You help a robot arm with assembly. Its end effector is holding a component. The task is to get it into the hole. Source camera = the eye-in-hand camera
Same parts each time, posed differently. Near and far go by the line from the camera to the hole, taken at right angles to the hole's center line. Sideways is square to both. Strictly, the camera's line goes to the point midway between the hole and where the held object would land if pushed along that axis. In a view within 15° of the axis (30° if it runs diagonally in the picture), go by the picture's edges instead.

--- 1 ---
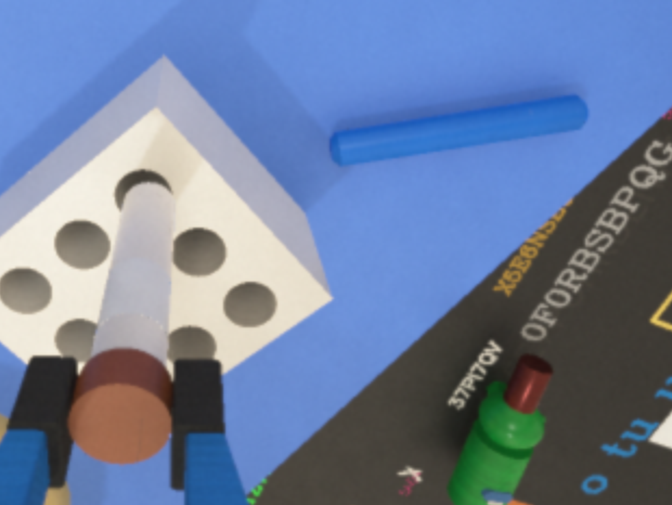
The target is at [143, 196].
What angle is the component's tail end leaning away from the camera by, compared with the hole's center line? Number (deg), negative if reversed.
0
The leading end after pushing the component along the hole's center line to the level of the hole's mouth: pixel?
[150, 197]
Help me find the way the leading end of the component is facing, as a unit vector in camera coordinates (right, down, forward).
[-0.01, -0.40, 0.92]
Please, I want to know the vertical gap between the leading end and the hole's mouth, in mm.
4 mm

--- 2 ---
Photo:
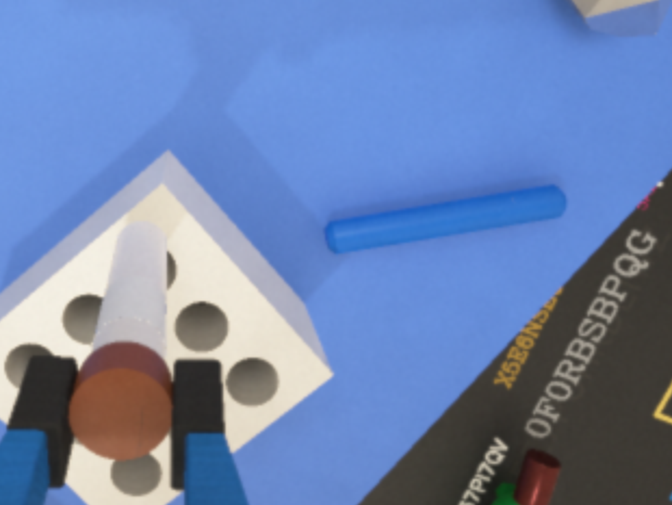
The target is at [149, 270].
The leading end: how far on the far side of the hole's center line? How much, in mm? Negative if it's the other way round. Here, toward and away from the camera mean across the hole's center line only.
-9
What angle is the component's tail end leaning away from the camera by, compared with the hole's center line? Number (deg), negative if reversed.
+2
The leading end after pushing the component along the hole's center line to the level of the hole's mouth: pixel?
[143, 235]
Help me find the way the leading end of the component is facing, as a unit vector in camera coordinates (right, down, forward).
[-0.04, -0.25, 0.97]
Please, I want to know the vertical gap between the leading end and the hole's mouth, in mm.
7 mm

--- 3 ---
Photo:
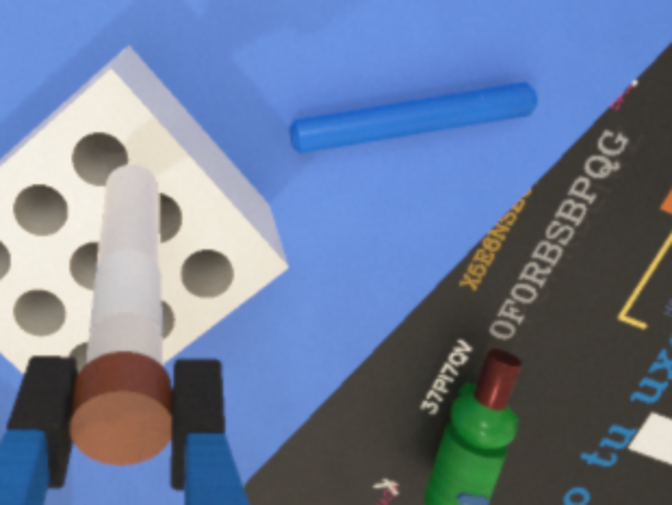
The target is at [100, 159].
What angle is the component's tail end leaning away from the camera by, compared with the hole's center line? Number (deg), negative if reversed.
+9
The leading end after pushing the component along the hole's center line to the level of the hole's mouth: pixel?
[136, 171]
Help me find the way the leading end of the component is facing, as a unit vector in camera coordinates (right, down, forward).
[-0.06, -0.47, 0.88]
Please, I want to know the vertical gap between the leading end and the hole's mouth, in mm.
13 mm
